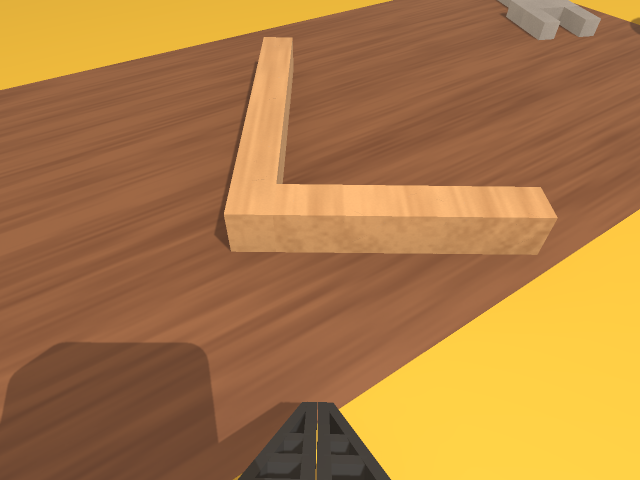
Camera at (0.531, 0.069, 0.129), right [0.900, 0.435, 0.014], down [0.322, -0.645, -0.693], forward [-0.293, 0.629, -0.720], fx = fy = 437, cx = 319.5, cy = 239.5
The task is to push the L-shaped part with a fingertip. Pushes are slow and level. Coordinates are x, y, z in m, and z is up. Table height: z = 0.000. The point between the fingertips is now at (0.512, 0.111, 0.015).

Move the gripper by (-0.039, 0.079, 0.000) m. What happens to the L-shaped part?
It slides along with almost no turn.
